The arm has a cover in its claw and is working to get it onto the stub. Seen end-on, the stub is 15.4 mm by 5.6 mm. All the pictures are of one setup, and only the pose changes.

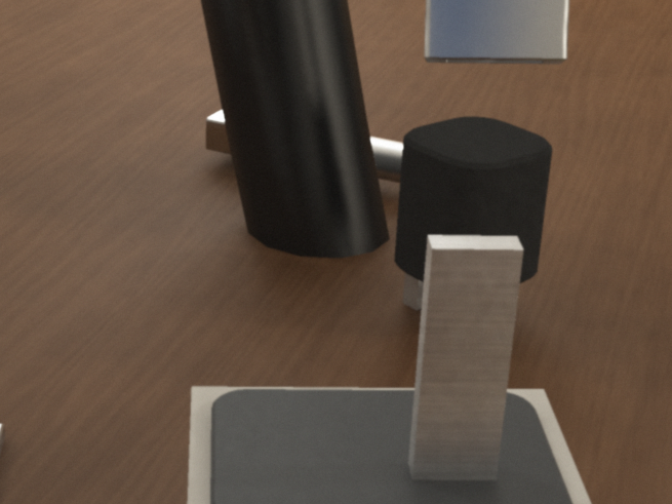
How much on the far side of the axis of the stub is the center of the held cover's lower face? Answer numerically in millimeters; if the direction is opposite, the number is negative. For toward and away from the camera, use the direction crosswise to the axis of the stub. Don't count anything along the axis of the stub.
5
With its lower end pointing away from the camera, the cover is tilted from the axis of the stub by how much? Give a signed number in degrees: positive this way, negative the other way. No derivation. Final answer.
-19
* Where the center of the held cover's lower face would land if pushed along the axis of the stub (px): (477,231)
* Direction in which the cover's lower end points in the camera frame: [-0.02, 0.99, 0.12]

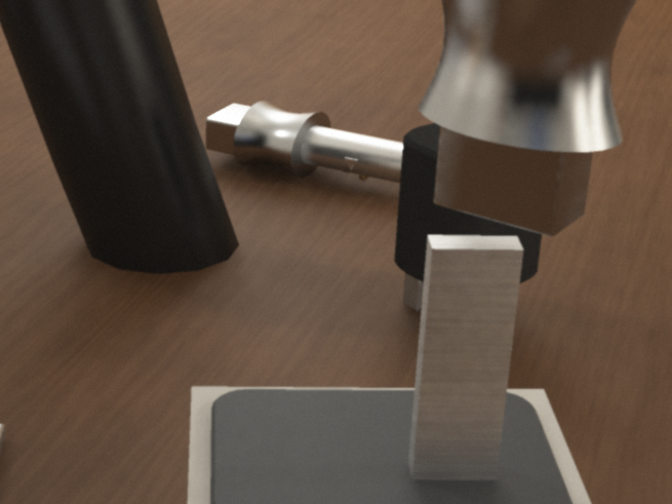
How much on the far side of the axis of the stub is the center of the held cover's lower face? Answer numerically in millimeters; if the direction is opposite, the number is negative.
1
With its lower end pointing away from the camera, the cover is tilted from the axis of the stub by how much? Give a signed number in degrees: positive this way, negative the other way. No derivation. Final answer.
0
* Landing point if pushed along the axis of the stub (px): (504,242)
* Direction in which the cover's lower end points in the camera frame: [-0.03, 0.90, 0.44]

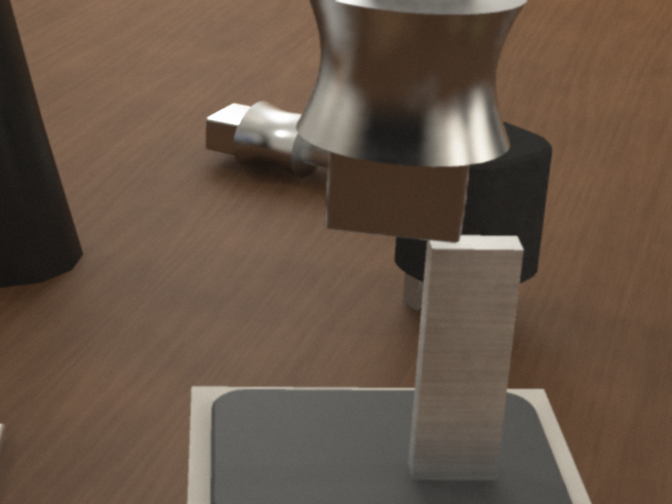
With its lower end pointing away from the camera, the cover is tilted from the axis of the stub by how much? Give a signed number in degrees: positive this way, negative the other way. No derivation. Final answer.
4
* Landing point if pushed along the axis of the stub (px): (393,239)
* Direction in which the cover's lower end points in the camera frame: [-0.03, 0.86, 0.50]

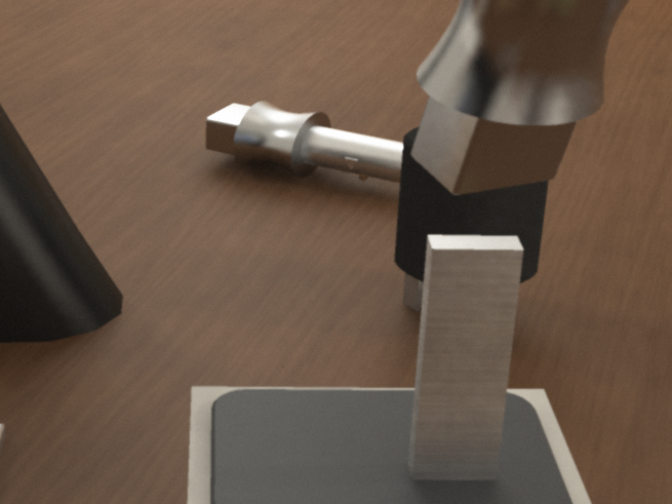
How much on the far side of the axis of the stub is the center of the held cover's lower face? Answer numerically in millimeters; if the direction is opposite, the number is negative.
0
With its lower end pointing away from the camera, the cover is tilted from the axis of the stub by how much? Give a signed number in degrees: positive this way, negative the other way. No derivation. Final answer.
8
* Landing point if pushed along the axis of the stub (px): (475,242)
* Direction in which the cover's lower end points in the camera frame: [-0.22, 0.79, 0.58]

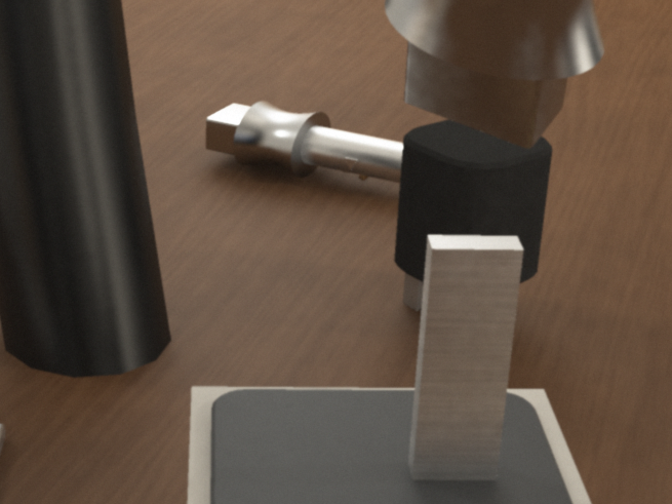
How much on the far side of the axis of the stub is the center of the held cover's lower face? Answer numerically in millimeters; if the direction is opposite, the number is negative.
-3
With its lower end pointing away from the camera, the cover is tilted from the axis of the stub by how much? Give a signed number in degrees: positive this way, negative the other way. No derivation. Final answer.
21
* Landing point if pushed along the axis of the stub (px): (468,249)
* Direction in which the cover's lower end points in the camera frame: [0.01, 0.68, 0.73]

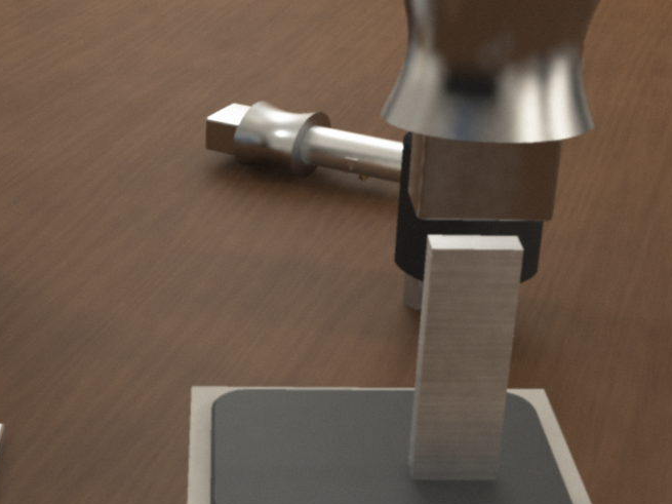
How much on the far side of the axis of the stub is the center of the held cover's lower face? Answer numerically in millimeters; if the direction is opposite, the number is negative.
0
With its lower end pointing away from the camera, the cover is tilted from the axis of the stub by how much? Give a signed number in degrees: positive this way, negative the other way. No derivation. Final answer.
0
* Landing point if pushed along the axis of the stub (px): (475,242)
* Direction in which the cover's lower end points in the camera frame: [-0.03, 0.90, 0.44]

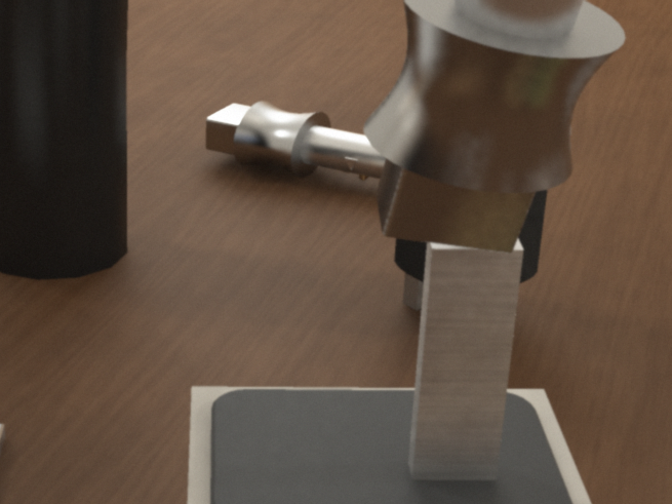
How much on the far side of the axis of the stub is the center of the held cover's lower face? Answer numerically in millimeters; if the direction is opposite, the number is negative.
-1
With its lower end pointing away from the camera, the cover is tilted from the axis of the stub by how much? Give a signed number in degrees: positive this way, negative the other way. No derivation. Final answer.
12
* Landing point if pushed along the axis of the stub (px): (441,242)
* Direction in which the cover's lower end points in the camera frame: [-0.20, 0.75, 0.63]
